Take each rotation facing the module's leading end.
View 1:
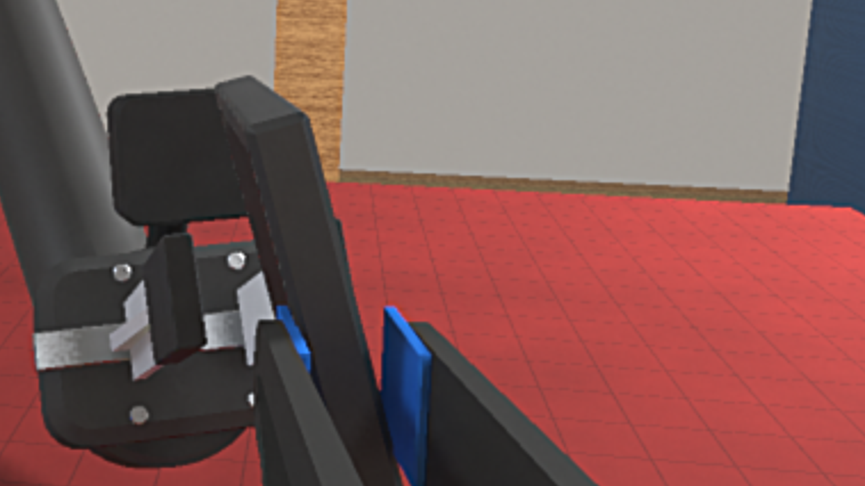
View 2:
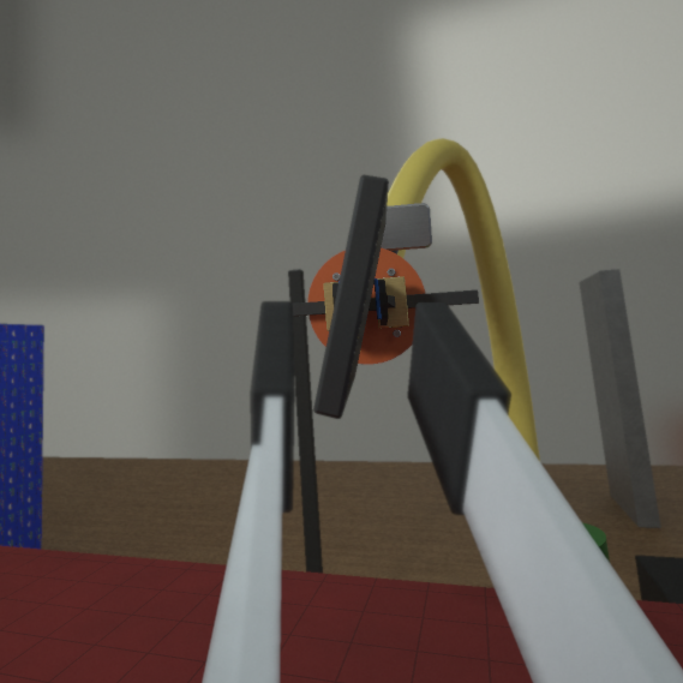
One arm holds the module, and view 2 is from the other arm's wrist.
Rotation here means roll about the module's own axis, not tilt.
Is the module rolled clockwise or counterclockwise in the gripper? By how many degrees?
Clockwise, 16°

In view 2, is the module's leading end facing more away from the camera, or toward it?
Toward

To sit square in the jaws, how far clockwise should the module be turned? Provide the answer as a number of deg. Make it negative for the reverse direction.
-16
